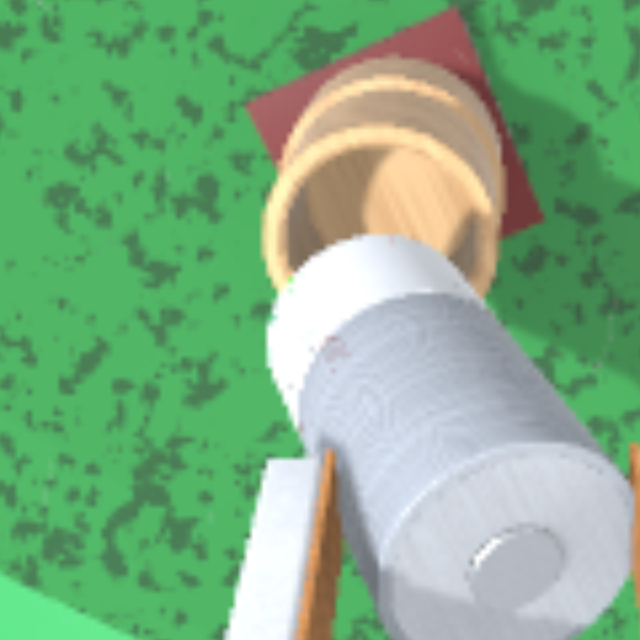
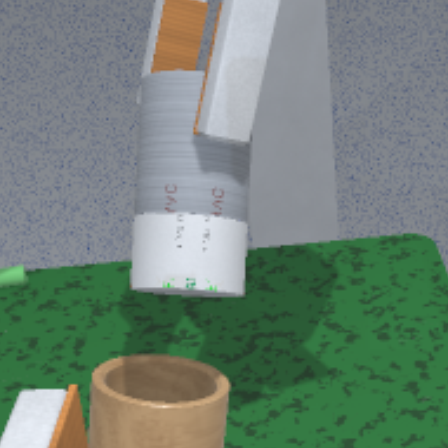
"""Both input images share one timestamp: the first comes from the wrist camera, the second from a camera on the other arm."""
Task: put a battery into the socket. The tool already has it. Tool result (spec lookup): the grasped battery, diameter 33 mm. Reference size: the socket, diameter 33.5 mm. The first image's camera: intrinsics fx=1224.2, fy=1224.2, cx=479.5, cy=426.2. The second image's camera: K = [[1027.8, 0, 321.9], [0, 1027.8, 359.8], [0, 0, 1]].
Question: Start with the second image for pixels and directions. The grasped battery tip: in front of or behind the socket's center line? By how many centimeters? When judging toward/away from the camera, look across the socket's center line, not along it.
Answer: behind, 0.2 cm
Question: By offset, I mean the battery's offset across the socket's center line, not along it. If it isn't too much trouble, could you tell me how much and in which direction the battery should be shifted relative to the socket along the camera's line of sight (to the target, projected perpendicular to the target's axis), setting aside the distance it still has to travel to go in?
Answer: 2 mm toward the camera
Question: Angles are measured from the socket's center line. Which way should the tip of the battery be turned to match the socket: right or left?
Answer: Left
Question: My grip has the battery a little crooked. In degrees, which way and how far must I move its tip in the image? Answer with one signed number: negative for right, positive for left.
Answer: 2°
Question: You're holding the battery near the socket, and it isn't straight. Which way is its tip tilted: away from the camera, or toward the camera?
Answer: toward
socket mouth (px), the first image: [381, 244]
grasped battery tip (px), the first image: [371, 332]
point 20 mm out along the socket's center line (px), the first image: [373, 282]
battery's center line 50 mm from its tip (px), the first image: [481, 512]
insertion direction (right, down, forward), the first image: [-0.01, -0.43, 0.90]
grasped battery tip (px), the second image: [187, 293]
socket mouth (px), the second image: [161, 378]
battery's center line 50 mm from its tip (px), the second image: [196, 122]
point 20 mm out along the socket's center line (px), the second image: [166, 315]
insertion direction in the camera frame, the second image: [-0.13, 0.93, 0.35]
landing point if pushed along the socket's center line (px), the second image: [180, 376]
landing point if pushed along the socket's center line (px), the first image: [382, 277]
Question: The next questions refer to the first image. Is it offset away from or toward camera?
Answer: Away
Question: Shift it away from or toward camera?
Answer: Toward
